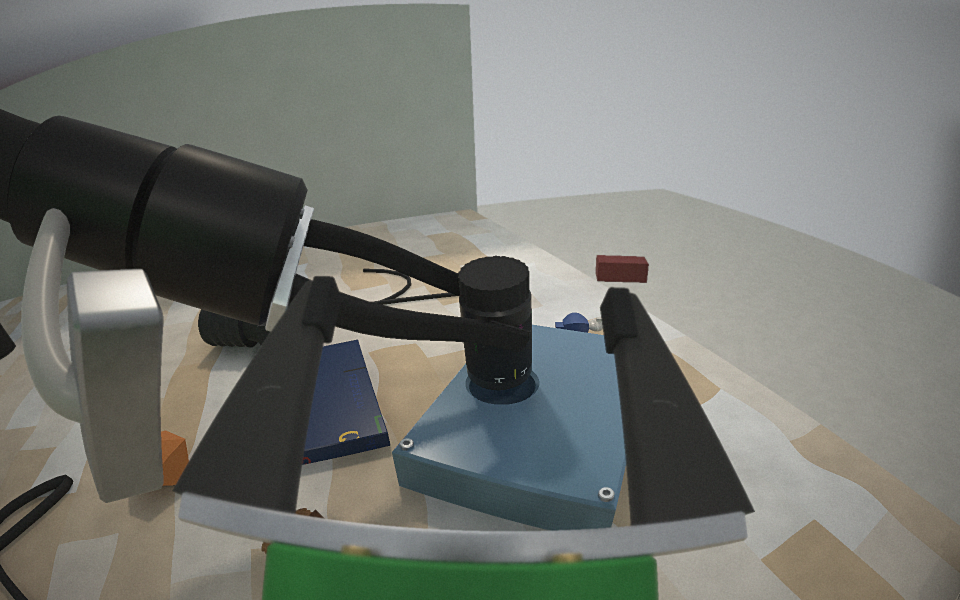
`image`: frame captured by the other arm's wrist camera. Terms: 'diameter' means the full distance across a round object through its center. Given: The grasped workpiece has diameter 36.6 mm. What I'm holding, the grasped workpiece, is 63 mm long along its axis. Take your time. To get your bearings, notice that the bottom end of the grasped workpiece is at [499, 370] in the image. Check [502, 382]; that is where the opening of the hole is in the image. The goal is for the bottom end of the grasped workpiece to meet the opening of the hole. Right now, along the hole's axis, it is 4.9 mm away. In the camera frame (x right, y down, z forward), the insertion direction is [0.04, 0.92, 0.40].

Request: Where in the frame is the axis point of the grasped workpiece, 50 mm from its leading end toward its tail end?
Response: [495, 295]
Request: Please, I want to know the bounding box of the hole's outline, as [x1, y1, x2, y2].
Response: [468, 364, 535, 402]
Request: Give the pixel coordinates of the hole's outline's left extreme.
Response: [468, 382]
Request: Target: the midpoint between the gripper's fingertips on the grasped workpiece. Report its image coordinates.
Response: [513, 319]
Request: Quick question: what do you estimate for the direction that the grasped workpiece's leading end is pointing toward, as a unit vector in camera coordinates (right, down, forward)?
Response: [0.07, 0.85, 0.52]
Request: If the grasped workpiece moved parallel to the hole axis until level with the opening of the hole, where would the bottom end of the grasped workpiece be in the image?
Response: [499, 377]
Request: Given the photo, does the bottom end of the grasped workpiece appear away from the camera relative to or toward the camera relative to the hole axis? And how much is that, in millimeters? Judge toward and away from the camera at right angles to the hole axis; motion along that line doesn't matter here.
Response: Away, 4.7 mm
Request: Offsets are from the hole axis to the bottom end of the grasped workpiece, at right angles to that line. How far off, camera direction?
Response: 4.7 mm too far from the camera.
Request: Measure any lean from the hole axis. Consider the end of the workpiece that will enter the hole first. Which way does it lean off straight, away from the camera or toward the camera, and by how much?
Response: Away from the camera, 8°
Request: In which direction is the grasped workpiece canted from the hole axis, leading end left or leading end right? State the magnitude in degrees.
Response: Right, 2°
